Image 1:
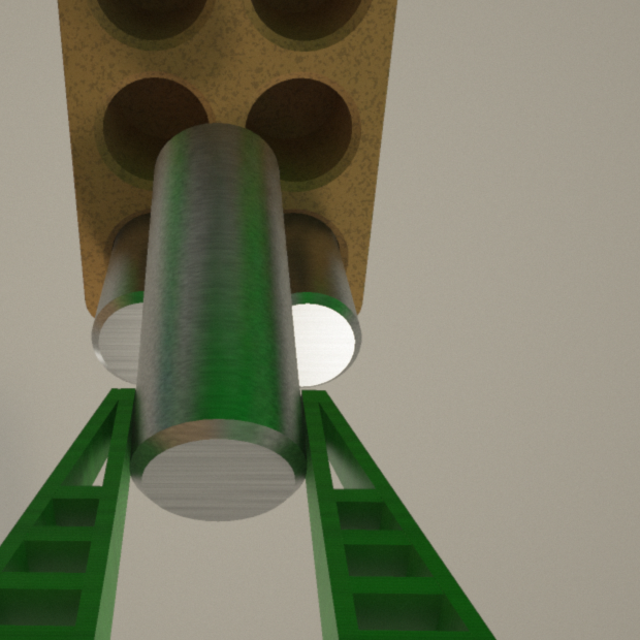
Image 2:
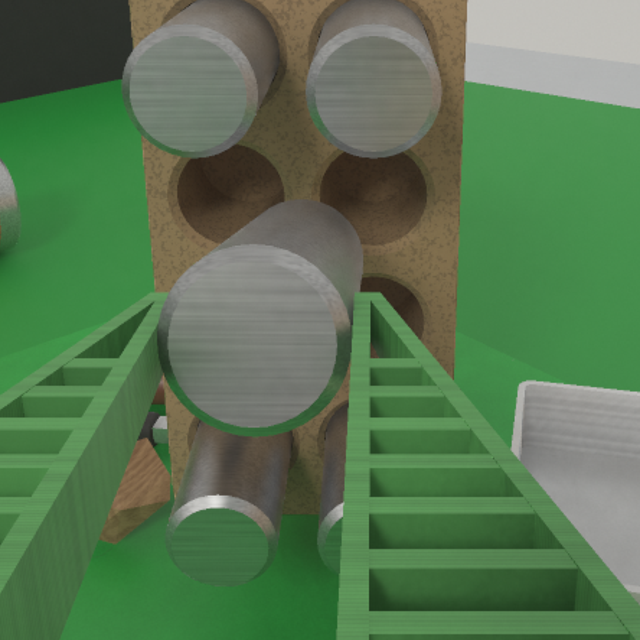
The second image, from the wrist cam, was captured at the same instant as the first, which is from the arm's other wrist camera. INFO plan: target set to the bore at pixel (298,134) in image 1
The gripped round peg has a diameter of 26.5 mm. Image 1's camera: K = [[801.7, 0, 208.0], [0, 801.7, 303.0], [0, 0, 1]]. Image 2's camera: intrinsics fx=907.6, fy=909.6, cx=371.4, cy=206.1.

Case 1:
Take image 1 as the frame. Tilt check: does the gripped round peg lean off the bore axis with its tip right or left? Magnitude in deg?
Right, 1 degree
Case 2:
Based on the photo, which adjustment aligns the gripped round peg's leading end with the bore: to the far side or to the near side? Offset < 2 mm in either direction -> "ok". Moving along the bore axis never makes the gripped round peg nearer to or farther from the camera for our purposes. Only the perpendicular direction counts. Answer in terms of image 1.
Far side
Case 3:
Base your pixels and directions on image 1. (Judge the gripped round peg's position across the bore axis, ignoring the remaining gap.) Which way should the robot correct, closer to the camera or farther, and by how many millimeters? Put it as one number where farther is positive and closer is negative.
+6 mm
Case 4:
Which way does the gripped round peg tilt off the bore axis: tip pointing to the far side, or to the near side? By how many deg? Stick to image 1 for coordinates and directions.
Near side, 15 degrees
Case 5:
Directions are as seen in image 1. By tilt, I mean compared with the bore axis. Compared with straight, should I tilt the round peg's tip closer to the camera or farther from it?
Farther from the camera.
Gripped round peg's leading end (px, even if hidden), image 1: (216, 170)
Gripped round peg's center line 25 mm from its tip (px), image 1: (217, 248)
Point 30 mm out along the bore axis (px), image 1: (310, 180)
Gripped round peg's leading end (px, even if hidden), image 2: (302, 259)
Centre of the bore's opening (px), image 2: (229, 198)
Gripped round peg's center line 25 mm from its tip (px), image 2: (291, 278)
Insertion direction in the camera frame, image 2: [0.00, -0.34, 0.94]
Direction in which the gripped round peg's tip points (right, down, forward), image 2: [0.01, -0.09, 1.00]
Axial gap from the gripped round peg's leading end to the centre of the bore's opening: 32 mm
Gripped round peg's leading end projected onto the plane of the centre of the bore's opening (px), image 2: (311, 208)
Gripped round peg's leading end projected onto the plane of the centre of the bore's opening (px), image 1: (217, 123)
